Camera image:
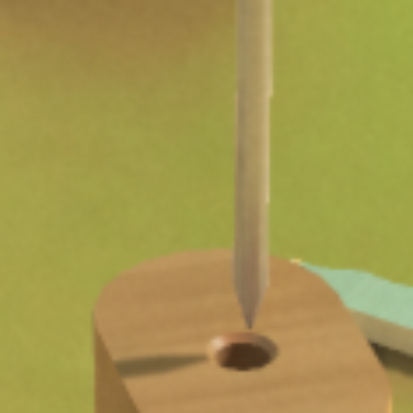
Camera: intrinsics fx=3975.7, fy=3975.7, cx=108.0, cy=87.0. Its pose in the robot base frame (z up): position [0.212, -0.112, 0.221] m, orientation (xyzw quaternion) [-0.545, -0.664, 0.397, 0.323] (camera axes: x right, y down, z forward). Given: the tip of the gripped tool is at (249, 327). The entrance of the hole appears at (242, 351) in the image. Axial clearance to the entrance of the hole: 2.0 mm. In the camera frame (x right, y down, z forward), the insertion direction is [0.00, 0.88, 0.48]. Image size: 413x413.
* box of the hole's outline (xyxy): [214, 336, 270, 366]
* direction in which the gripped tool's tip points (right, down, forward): [0.00, 0.88, 0.47]
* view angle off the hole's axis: 58 degrees
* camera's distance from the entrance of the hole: 27.6 cm
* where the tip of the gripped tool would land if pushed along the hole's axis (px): (249, 352)
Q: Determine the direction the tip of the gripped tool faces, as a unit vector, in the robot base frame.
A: [0.00, 0.00, -1.00]
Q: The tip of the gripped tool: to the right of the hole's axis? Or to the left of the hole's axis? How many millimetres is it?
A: 0.5 mm right
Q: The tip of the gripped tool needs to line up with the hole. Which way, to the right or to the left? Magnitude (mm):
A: 0.5 mm left
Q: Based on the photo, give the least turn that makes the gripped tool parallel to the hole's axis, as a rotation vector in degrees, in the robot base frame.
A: [0, 0, 0]
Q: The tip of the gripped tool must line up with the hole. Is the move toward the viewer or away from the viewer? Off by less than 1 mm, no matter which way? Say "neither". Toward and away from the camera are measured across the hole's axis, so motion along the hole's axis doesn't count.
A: neither
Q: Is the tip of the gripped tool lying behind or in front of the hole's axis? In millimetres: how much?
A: 0.1 mm in front
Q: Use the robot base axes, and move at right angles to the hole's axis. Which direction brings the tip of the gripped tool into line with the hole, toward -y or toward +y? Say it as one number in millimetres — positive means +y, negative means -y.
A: -0.5
